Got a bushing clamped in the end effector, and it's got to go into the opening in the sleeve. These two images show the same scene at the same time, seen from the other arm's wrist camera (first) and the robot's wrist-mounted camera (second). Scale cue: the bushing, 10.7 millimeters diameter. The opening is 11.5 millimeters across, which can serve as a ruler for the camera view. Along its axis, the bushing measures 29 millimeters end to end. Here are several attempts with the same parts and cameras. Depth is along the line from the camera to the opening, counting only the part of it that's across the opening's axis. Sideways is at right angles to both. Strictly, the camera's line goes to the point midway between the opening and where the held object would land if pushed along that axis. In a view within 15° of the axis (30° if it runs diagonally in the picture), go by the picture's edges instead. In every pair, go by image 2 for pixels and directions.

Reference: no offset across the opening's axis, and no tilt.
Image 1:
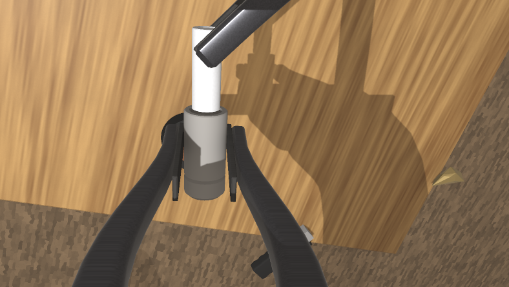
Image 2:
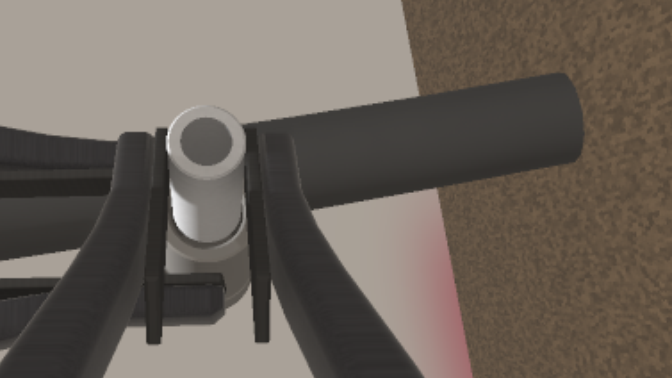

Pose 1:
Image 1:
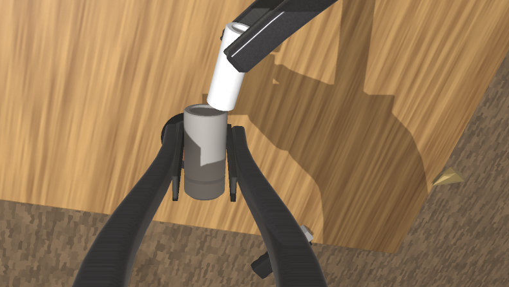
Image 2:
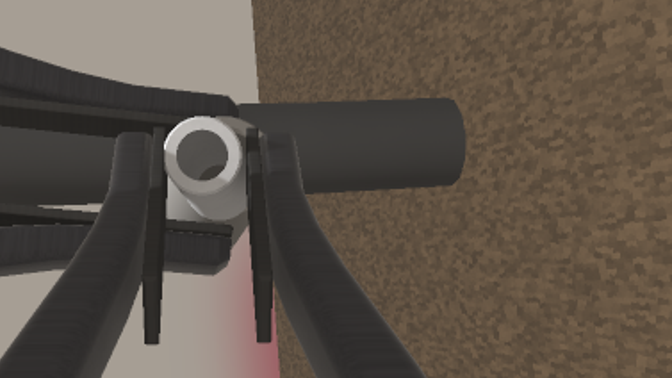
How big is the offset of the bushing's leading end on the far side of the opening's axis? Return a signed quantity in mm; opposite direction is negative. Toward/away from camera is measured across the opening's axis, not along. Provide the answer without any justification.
-6
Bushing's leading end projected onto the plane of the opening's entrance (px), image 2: (215, 193)

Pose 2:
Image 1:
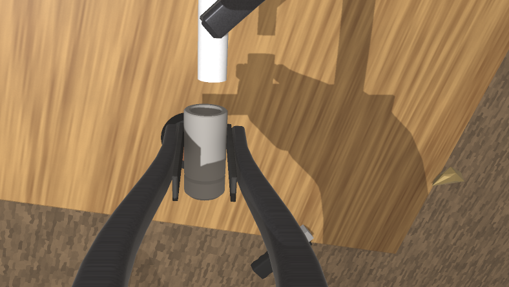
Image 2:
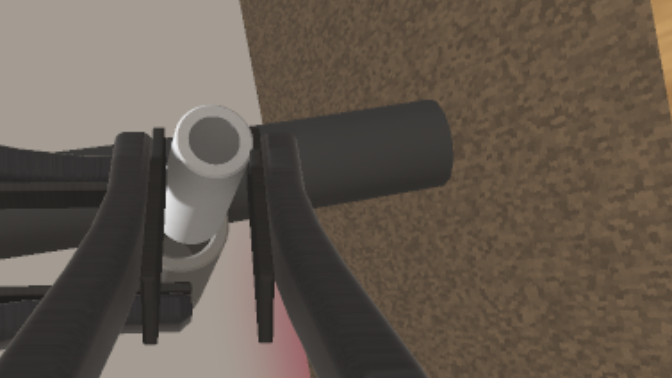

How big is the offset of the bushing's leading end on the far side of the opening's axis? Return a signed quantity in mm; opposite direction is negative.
-2
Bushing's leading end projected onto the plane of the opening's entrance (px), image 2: (181, 235)

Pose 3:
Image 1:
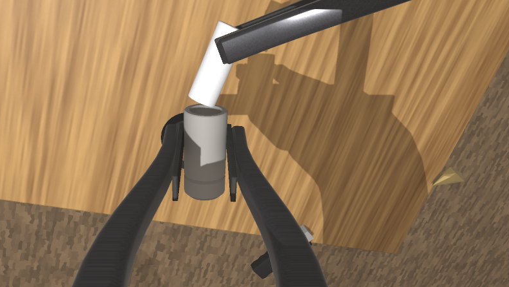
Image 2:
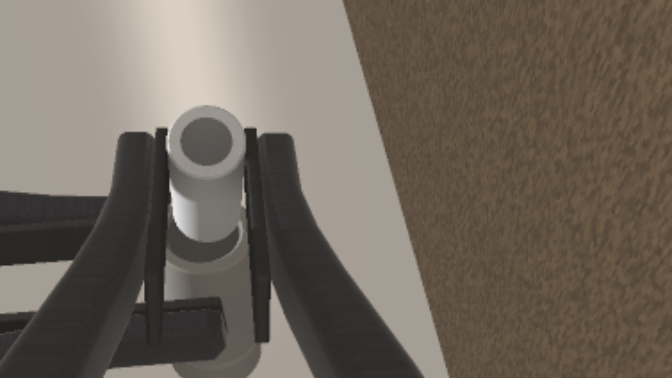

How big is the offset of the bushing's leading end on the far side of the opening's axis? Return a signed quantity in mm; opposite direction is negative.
2
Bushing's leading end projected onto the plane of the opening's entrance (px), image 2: (208, 223)

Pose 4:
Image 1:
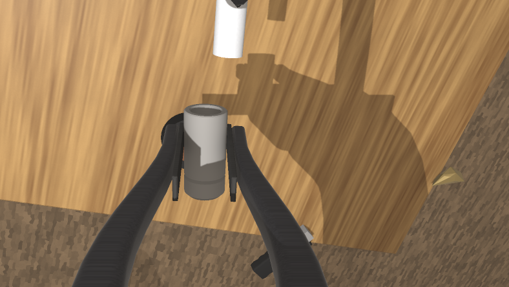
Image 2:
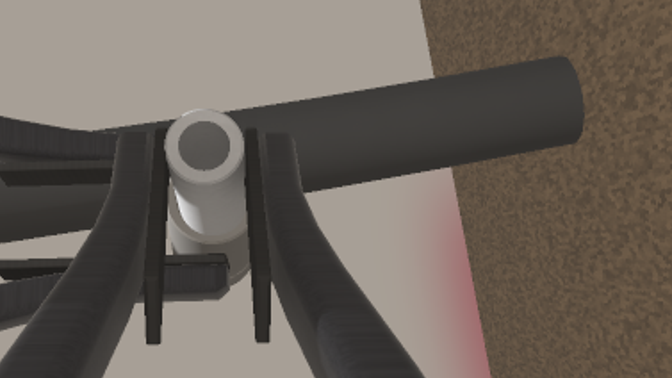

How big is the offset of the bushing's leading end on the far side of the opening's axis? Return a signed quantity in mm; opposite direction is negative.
-7
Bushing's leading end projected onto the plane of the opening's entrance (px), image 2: (214, 238)
